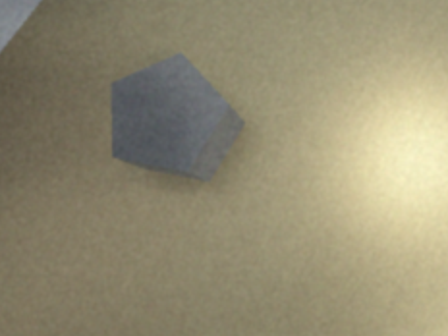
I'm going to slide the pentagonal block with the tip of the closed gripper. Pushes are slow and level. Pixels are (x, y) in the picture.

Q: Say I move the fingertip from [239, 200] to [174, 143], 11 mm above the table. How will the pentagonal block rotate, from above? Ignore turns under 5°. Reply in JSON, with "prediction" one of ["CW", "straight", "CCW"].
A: {"prediction": "CW"}
